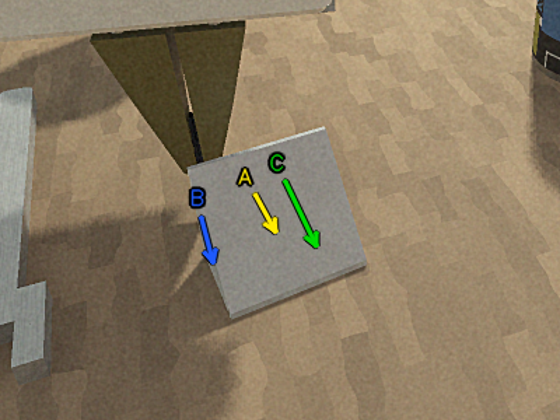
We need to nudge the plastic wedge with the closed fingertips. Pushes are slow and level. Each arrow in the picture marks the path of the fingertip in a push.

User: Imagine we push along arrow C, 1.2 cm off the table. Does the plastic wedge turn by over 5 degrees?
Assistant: Yes

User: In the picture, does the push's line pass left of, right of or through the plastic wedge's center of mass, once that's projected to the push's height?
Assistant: Right of it

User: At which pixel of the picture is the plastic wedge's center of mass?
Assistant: (277, 222)

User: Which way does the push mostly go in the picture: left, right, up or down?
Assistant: down

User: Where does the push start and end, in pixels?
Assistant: From (285, 181) to (316, 245)
